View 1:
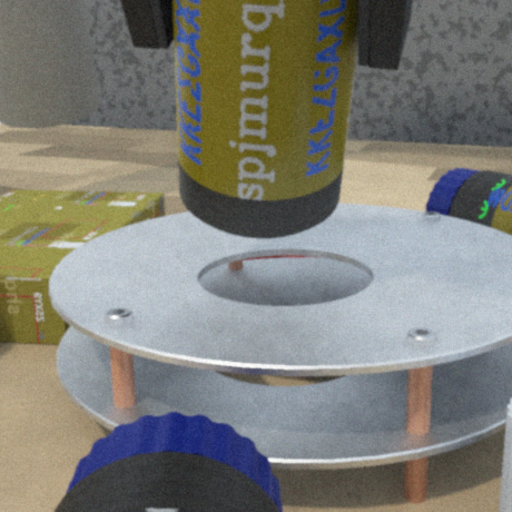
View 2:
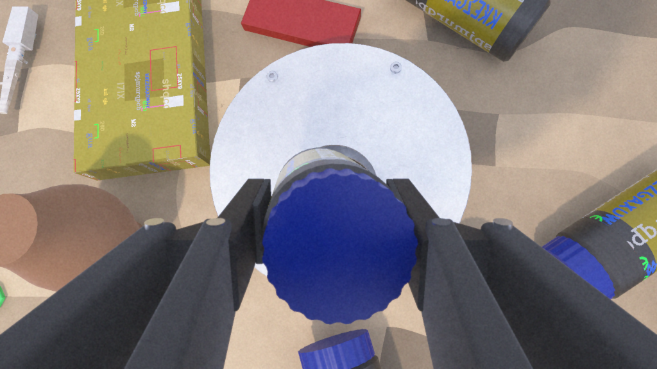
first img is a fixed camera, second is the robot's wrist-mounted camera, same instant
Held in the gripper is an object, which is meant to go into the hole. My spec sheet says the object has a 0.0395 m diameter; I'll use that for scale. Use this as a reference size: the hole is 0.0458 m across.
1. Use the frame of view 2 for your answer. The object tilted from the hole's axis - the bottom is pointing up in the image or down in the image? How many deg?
Up, 19.7°
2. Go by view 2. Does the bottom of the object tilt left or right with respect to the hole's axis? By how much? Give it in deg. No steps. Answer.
Left, 8.5°
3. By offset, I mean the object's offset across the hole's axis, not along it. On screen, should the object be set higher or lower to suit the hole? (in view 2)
higher
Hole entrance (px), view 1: [285, 274]
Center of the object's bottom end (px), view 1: [259, 195]
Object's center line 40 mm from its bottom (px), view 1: [266, 42]
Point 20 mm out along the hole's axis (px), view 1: [284, 199]
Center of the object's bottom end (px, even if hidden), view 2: [319, 190]
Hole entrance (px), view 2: [333, 187]
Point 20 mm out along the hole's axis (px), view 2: [330, 179]
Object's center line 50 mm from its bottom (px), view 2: [327, 213]
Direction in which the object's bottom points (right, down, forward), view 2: [-0.08, -0.14, 0.99]
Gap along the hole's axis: 22.2 mm
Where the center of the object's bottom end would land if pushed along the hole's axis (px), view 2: [323, 198]
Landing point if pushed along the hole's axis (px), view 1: [261, 279]
